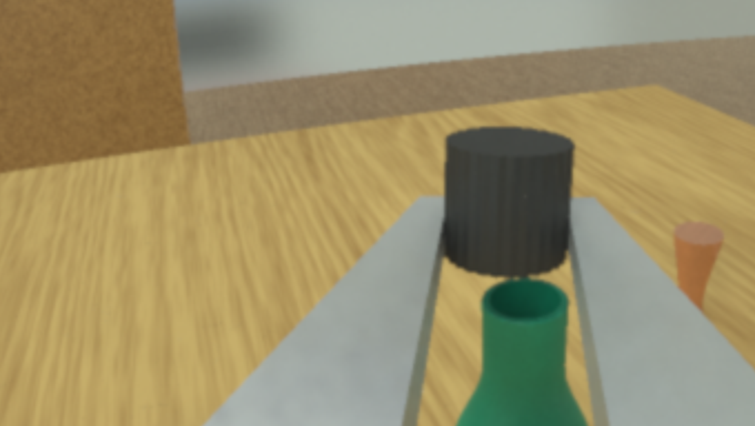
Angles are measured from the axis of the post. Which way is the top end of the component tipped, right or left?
It's tipped right.
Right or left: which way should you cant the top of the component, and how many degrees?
Left, 2 degrees
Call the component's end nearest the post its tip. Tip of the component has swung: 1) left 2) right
1
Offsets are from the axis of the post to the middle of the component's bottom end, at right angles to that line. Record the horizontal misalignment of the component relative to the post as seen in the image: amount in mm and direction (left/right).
3.8 mm left
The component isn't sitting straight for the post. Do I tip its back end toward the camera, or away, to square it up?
Toward
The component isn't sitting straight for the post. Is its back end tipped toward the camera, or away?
Away
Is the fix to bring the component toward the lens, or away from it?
Toward the lens, 1.3 mm.
